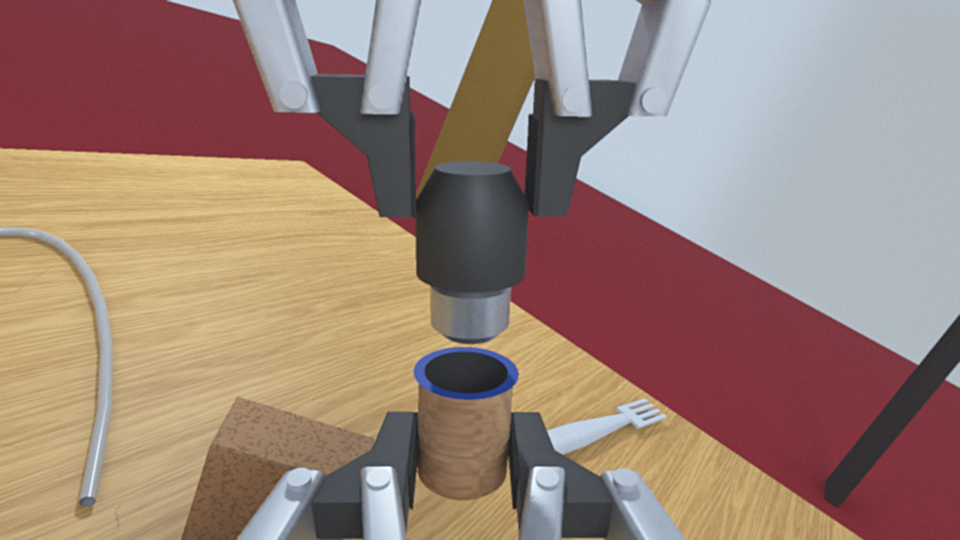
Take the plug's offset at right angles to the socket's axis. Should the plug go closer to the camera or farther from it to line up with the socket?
Closer
